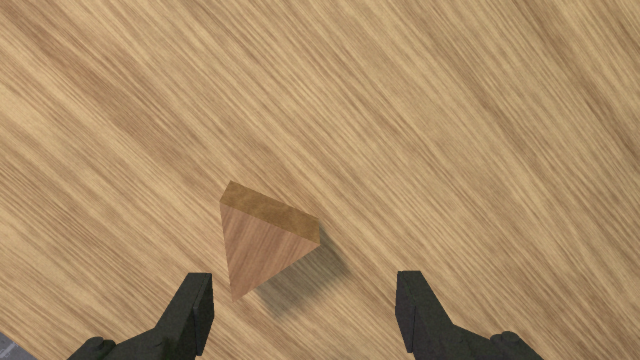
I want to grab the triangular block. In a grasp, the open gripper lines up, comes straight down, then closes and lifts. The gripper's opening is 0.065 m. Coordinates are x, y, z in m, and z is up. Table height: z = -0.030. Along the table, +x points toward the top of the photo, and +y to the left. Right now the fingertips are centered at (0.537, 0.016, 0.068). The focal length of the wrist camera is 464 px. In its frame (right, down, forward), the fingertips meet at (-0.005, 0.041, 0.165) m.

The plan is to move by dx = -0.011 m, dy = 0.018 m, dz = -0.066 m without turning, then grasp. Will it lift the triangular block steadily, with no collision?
Yes.
